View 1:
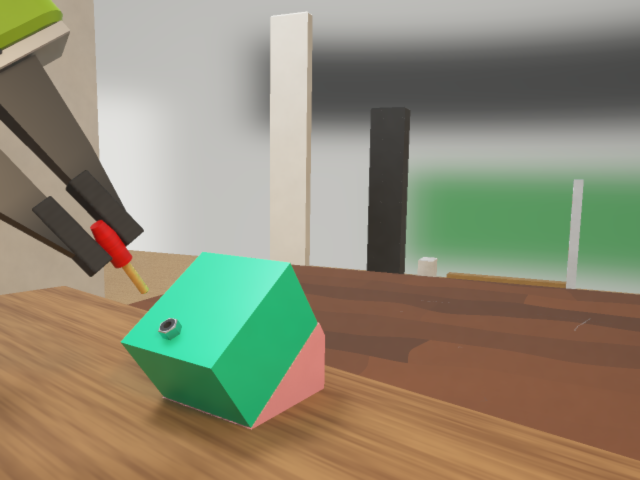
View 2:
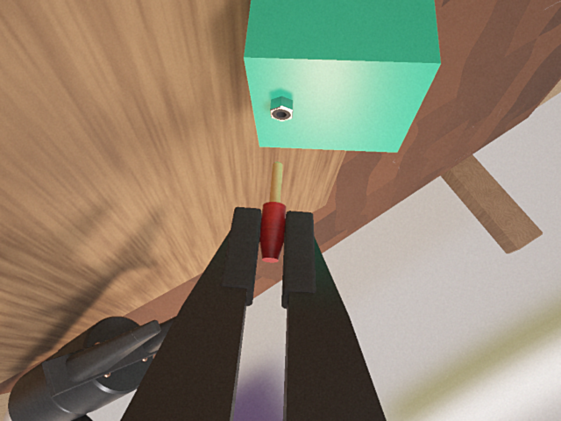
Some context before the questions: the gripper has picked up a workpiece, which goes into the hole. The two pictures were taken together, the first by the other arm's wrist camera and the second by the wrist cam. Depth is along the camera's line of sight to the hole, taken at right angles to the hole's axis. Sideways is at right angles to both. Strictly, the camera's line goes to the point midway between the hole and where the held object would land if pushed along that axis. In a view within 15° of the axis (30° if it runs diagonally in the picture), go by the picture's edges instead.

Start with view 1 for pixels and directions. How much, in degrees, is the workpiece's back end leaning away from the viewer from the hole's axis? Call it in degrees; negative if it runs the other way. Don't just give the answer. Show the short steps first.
Tip at (145, 291)
30 mm back along its center line: (107, 239)
If it were straight, that would be at (109, 240)
The difference has a component of 1.4 px away from the viewer
At about 1.03 px/mm, that's 1.4 / 1.03 = 1.4 mm
Its back end leans asin(1.4 / 30) = 3° that way, so its tip points toward the viewer
=> 3

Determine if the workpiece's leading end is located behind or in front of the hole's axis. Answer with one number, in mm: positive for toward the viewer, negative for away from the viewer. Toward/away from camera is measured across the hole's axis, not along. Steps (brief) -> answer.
View 1: tip at (145, 291), hole at (167, 324)
View 2: tip at (277, 163), hole at (281, 114)
Let g be the gap along the axis, d the offset away from view 1's camera, and s the offset to the right in view 1
s ≈ 0.3 mm
In view 1 it looks 17.6 mm out along the axis: 0.82 g + 0.57 d = 17.6
In view 2 it looks 18.4 mm out along the axis: 0.83 g - 0.52 d + 0.21 s = 18.4
Solving: g = 21.8 mm, d = -0.5 mm
=> 0.5

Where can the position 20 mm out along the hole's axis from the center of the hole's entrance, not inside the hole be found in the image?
(146, 294)

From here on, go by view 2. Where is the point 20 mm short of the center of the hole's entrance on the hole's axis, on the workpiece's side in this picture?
(278, 158)

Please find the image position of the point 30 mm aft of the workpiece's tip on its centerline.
(271, 237)

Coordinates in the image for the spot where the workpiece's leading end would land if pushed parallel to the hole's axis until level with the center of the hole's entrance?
(281, 115)

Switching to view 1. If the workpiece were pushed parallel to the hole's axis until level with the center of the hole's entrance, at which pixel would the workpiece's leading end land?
(168, 325)

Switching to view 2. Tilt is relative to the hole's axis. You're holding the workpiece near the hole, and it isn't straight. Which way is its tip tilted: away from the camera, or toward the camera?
away
